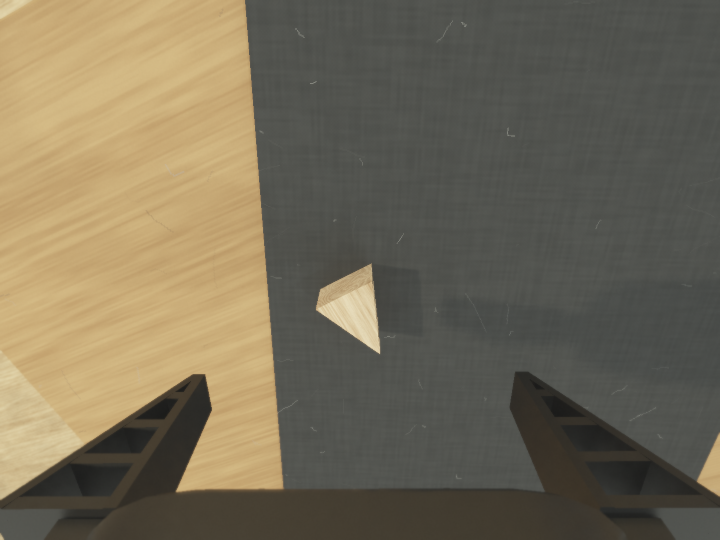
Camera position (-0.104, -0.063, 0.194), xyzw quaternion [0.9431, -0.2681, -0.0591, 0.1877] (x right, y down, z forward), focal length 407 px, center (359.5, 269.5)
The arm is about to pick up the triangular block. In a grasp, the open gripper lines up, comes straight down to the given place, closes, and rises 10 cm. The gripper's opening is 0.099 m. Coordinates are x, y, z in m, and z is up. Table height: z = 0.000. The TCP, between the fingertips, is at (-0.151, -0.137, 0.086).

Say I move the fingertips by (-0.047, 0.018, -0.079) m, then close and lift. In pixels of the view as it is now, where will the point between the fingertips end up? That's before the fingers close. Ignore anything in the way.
(266, 303)

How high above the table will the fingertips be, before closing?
0.007 m

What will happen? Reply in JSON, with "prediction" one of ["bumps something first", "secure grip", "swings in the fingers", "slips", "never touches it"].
{"prediction": "bumps something first"}

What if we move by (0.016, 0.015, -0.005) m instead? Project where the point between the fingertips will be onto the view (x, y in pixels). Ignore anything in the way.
(377, 326)

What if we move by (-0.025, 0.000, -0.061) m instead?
(316, 329)

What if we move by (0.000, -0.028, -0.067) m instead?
(390, 341)

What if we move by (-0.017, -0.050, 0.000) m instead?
(390, 503)

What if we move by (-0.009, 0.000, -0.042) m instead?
(343, 334)

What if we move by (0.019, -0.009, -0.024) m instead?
(415, 344)

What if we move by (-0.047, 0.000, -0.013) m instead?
(256, 419)

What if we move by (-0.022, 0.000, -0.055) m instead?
(321, 331)
